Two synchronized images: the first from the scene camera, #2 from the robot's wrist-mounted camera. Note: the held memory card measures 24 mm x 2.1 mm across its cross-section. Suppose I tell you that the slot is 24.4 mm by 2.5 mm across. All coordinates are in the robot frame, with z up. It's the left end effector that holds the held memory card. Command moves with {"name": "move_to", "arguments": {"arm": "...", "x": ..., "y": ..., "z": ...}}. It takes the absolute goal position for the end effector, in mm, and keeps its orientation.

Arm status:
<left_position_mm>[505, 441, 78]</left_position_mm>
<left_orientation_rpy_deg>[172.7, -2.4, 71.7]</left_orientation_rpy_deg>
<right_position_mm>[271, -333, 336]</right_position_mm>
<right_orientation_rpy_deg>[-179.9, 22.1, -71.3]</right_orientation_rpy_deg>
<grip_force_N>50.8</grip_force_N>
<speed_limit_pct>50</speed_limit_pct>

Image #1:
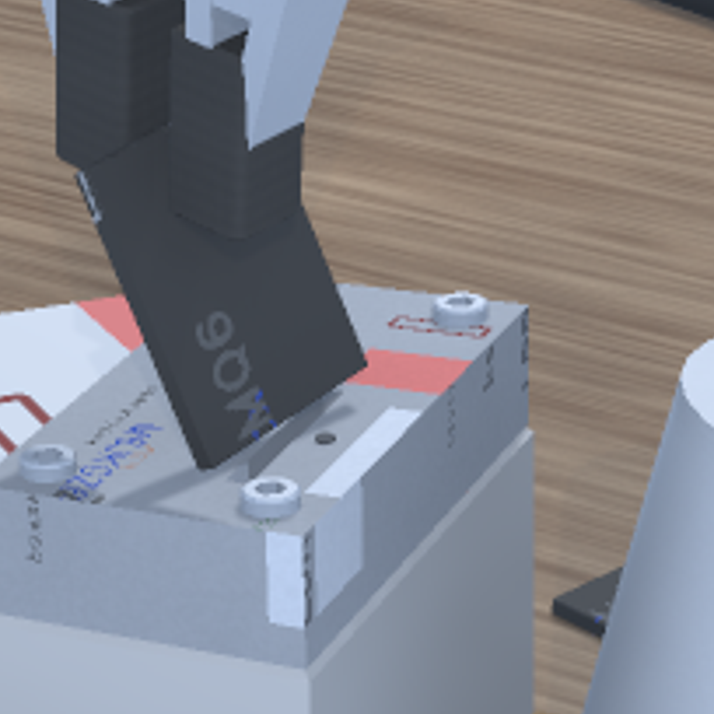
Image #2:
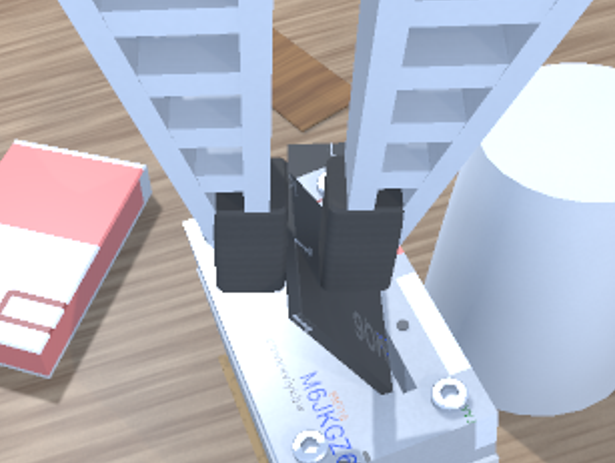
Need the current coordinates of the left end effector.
[505, 441, 78]

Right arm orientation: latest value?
[-179.9, 22.1, -71.3]
